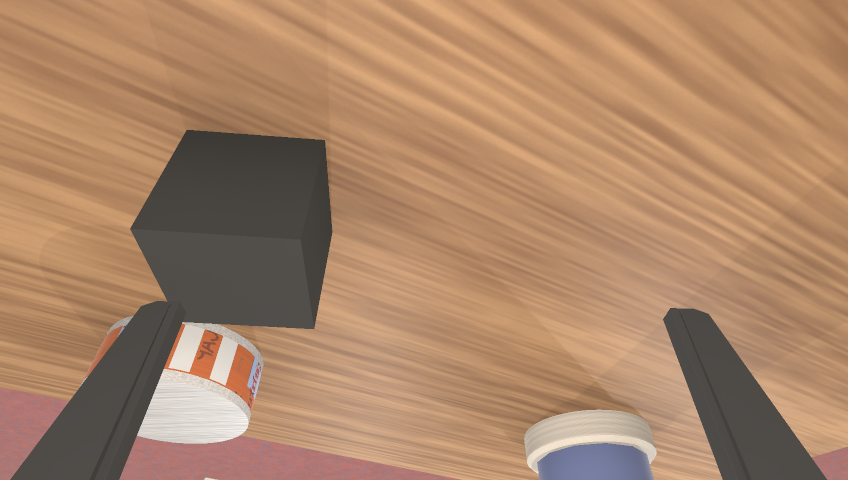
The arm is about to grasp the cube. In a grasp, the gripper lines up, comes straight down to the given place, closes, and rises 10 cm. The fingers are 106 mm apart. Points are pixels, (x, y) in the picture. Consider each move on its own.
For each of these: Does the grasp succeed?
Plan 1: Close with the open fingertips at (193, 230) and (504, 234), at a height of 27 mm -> No.
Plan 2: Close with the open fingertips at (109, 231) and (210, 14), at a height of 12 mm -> No.
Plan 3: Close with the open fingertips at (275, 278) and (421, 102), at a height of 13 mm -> No.
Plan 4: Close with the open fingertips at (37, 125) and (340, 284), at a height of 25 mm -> Yes.
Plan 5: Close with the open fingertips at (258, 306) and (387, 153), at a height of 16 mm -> No.
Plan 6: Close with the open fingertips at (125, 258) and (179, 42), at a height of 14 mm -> No.
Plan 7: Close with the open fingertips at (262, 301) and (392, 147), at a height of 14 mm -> No.
